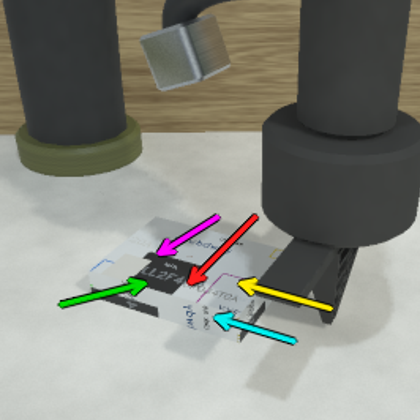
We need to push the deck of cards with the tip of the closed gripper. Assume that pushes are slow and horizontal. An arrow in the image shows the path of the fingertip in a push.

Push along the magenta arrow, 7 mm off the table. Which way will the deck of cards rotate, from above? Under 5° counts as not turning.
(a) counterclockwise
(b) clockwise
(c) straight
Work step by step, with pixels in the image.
The push goes from (217, 217) to (160, 253).
In the image, it goes mostly left.
The center of mass is at (193, 273).
The push's line passes above the center of mass.
Pushing left, above the center of mass, turns it counterclockwise.
Answer: a
